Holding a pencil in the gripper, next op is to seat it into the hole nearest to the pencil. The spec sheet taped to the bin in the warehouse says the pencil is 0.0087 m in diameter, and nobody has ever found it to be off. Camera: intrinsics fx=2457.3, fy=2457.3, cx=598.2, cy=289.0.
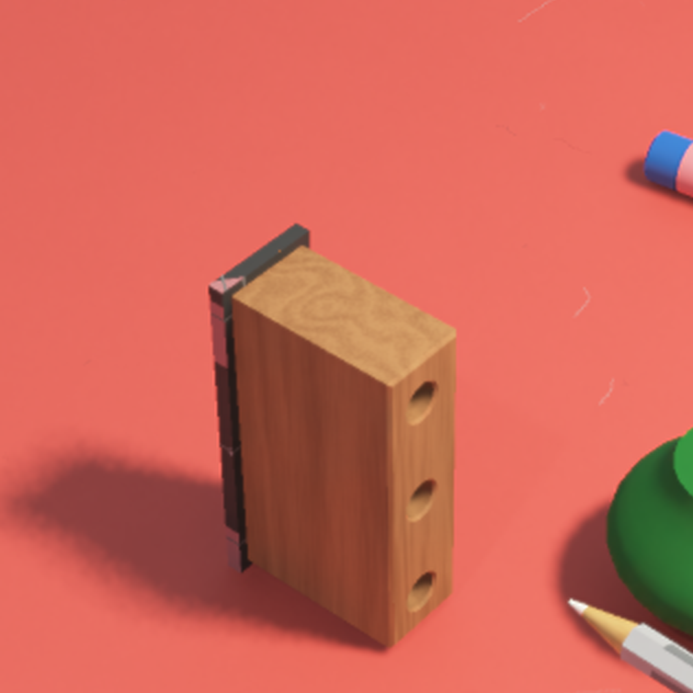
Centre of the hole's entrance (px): (421, 500)
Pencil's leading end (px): (569, 601)
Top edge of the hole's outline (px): (432, 482)
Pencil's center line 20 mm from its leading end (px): (645, 649)
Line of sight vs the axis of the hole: 63°
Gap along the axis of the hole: 40.7 mm
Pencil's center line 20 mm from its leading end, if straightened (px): (646, 647)
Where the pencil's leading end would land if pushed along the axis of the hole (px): (421, 513)
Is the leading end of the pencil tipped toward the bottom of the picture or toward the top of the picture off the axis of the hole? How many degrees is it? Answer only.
2° up
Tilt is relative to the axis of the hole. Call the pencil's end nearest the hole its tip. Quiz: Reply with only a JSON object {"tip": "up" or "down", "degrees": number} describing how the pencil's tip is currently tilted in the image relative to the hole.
{"tip": "up", "degrees": 2}
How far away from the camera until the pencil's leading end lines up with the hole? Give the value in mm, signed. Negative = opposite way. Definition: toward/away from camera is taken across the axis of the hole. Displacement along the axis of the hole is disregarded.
-3.4
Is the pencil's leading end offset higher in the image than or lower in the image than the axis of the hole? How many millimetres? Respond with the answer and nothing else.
2.5 mm lower
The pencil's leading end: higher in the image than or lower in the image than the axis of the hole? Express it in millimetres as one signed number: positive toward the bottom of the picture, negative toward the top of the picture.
2.5
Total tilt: 2°
